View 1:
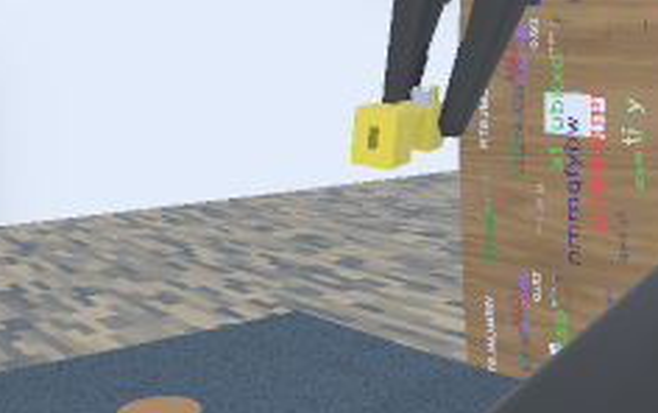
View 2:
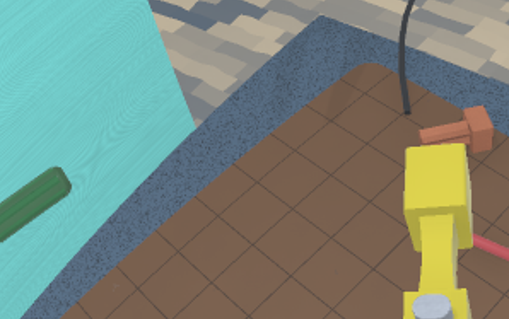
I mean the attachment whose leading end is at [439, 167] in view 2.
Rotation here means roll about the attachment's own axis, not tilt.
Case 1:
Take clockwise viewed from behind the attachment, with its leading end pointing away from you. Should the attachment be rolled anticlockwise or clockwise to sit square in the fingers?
Clockwise
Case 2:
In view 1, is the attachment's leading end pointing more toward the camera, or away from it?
Toward
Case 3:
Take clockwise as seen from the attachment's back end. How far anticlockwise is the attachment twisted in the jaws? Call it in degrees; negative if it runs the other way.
7.1
